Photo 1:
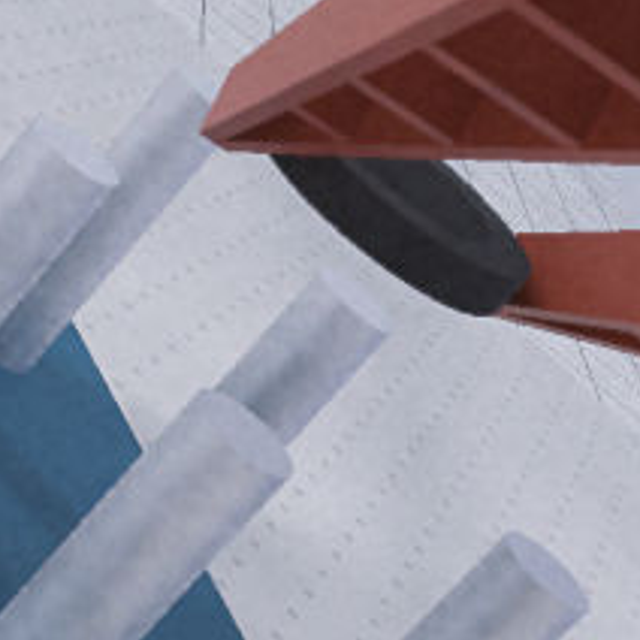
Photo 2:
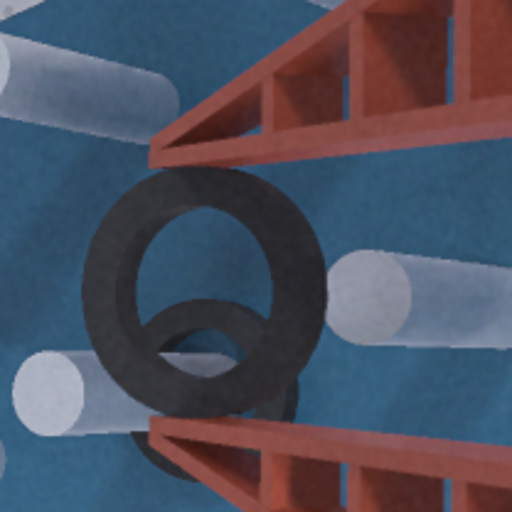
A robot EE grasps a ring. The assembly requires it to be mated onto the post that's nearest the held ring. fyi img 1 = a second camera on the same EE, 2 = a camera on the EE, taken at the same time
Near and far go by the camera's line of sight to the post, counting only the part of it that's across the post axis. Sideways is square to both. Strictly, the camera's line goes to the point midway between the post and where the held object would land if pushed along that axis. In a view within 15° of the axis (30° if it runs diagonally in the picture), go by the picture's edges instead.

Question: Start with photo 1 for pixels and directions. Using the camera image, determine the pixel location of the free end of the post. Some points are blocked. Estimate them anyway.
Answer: (245, 432)
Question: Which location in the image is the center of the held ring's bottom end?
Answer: (376, 213)
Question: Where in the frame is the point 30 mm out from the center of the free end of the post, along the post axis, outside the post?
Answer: (492, 160)
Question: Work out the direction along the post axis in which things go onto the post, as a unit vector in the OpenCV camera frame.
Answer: [-0.61, 0.73, 0.31]
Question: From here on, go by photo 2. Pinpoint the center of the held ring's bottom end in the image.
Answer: (211, 292)
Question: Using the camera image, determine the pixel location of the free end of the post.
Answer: (365, 297)
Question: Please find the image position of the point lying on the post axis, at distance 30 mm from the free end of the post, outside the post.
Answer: (235, 287)
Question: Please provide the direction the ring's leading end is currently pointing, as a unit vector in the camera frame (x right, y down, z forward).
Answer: [0.59, -0.02, 0.81]
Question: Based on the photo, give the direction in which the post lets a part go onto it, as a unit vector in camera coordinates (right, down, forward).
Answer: [0.60, 0.01, 0.80]
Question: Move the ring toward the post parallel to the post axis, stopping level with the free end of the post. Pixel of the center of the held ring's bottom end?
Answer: (294, 298)
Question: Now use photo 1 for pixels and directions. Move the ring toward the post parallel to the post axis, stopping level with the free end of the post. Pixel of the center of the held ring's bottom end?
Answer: (226, 380)
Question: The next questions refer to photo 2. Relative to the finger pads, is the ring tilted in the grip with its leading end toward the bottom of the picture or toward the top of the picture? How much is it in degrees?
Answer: 0 deg
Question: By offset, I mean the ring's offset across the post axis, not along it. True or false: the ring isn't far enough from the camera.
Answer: False
